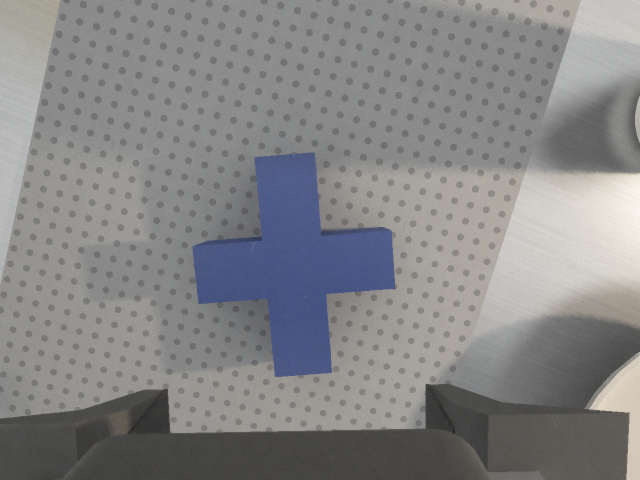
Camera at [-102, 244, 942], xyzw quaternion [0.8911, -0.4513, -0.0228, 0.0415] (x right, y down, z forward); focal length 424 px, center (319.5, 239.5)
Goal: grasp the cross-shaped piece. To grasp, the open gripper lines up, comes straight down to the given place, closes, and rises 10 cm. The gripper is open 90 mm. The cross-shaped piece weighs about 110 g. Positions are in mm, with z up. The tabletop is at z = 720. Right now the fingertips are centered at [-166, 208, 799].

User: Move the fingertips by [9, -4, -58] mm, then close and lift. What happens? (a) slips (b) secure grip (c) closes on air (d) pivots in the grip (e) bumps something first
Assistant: b
